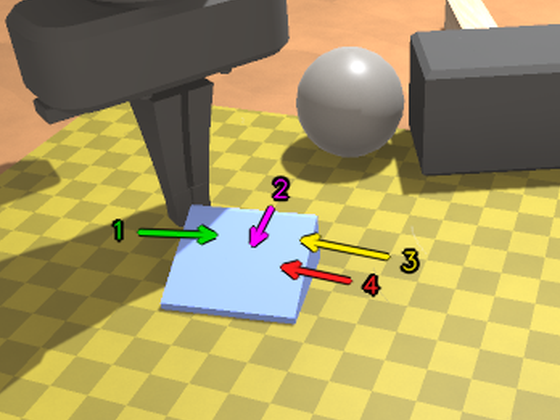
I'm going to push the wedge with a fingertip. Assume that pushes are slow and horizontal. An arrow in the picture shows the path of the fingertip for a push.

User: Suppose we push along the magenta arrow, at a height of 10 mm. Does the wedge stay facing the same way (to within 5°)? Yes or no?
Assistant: Yes
